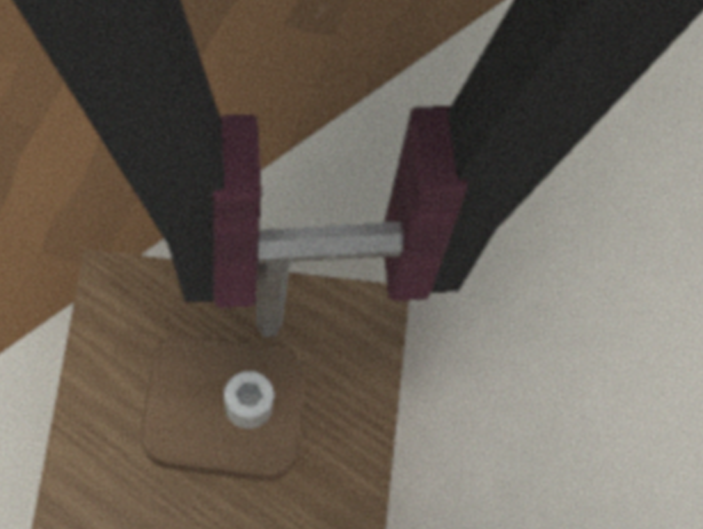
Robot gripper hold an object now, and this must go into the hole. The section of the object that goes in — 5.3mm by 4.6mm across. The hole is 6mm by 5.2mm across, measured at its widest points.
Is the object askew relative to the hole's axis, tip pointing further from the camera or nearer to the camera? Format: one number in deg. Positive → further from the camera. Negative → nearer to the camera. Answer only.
11

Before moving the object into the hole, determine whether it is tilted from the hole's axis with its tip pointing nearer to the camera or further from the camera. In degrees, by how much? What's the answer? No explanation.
Further, 11°

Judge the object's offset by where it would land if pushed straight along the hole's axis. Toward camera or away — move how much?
12.8 mm toward the camera.

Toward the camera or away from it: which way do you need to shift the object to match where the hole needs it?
Toward

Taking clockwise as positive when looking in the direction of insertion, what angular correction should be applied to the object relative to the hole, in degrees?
10°

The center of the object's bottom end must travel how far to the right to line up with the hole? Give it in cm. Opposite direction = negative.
-0.33

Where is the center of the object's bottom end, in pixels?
[269, 325]

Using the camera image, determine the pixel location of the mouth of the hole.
[249, 394]

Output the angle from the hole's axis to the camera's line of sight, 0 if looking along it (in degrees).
20°

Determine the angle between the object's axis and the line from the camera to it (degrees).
13°

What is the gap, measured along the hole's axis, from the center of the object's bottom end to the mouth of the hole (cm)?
0.69 cm

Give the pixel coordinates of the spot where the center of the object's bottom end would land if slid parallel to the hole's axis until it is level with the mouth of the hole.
[268, 338]

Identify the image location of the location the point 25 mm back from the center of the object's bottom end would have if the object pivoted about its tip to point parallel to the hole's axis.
[273, 270]
